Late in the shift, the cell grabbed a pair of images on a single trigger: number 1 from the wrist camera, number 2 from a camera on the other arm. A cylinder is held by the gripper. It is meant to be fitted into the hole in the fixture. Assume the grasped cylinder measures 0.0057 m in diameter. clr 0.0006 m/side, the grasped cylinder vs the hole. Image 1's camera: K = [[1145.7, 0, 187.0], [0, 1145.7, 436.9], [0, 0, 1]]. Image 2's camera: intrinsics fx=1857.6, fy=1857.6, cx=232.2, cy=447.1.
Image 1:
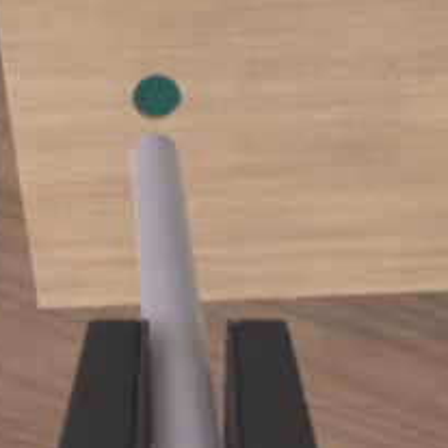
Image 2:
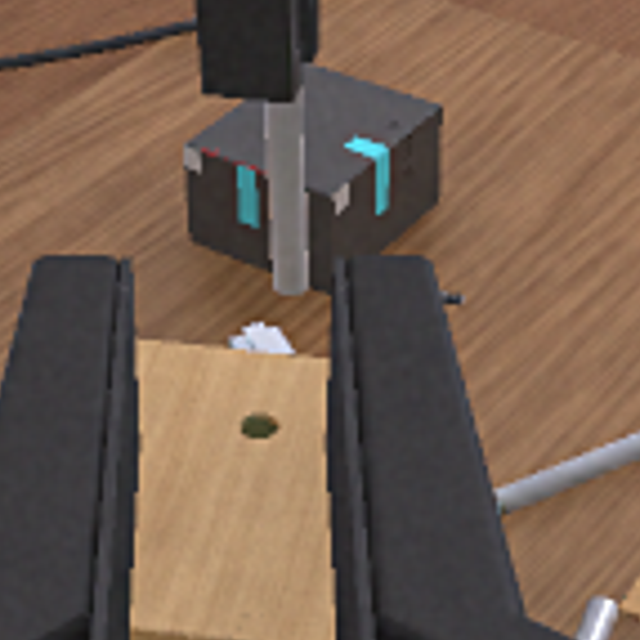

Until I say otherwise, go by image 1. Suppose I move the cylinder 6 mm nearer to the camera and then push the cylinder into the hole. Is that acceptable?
No. That move goes the wrong way. Swing the cylinder's back end 3 deg to the left, pivoting on its tip. Move the cylinder 6 mm further from the camera. Then push it straight in.

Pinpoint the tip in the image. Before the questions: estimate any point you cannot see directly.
[154, 154]

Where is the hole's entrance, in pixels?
[157, 98]

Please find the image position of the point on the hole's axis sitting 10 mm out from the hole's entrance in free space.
[156, 130]

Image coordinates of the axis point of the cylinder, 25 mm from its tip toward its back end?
[167, 268]

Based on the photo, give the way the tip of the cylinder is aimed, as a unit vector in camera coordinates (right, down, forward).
[-0.07, -0.65, 0.76]

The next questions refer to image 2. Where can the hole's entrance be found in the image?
[258, 426]

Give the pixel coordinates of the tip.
[291, 287]

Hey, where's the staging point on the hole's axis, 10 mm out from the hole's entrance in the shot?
[256, 380]

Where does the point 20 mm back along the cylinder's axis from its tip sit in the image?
[286, 183]

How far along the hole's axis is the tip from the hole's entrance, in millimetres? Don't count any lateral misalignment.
30 mm

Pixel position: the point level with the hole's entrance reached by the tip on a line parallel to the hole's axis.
[295, 431]

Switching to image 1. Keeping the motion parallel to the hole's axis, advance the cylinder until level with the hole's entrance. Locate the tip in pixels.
[155, 53]

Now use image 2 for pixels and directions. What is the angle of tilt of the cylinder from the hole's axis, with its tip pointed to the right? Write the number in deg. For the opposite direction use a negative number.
+1
